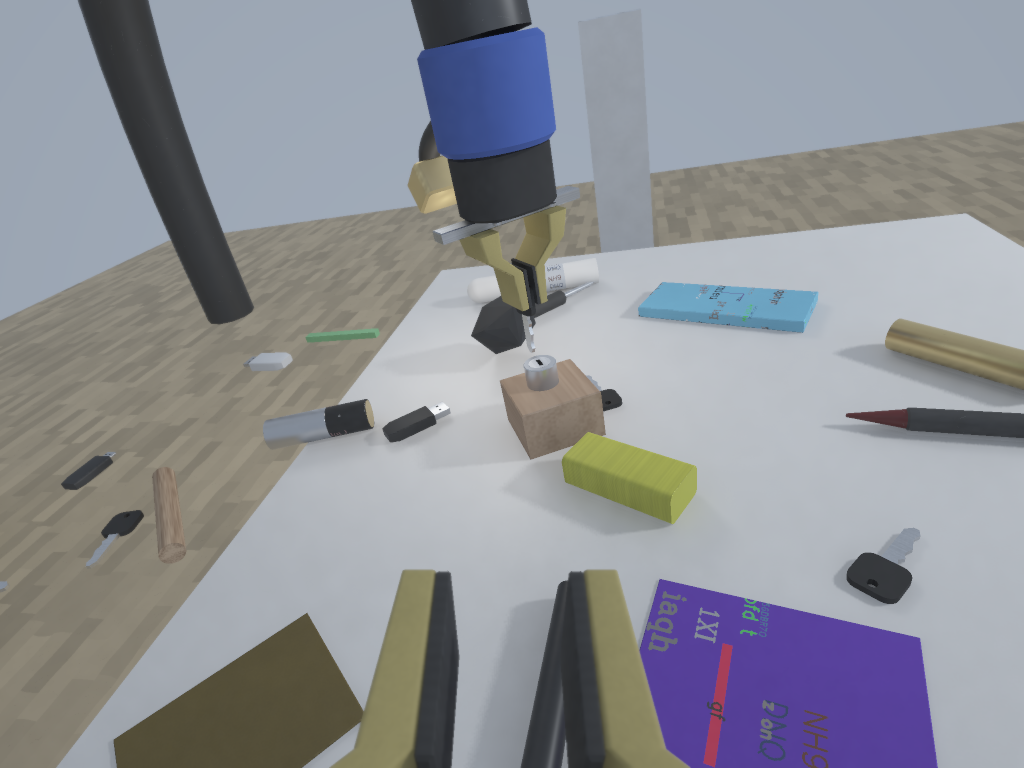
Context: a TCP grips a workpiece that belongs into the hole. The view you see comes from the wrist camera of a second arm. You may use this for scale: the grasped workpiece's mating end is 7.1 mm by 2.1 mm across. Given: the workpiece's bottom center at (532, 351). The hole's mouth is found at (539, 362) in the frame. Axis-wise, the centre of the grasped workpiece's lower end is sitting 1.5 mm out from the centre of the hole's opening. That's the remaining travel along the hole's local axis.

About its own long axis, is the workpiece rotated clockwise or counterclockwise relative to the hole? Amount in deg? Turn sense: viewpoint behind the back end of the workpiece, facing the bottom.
Can't tell exactly from this view: somewhere between 8° counterclockwise and 48° counterclockwise. A closer look or another angle would help.
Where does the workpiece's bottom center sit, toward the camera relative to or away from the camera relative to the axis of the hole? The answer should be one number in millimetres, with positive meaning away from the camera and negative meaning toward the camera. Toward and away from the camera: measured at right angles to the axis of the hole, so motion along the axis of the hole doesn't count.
12
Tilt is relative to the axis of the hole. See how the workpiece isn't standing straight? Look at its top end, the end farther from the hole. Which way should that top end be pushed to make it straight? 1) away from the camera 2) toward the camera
2
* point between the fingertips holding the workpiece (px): (524, 301)
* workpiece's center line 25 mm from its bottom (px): (526, 313)
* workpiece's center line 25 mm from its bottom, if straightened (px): (525, 314)
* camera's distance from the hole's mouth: 34.4 cm
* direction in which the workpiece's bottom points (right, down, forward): [0.17, 0.90, 0.39]
